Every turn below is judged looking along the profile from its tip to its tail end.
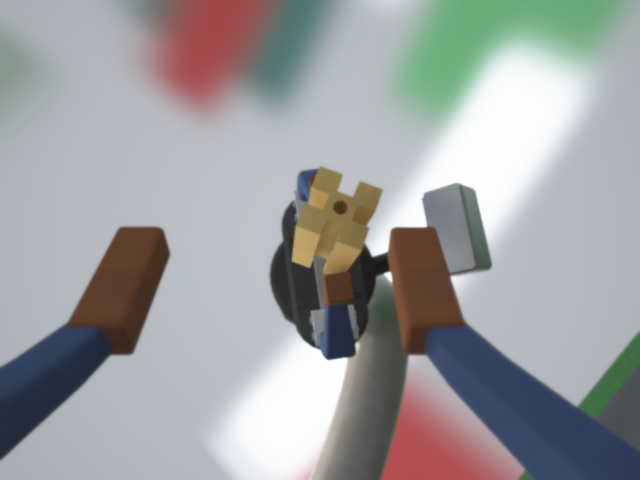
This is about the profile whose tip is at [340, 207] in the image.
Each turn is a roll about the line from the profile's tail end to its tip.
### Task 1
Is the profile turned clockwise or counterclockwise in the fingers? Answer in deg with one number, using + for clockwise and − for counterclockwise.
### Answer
29.0
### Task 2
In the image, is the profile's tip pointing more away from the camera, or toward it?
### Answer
Toward
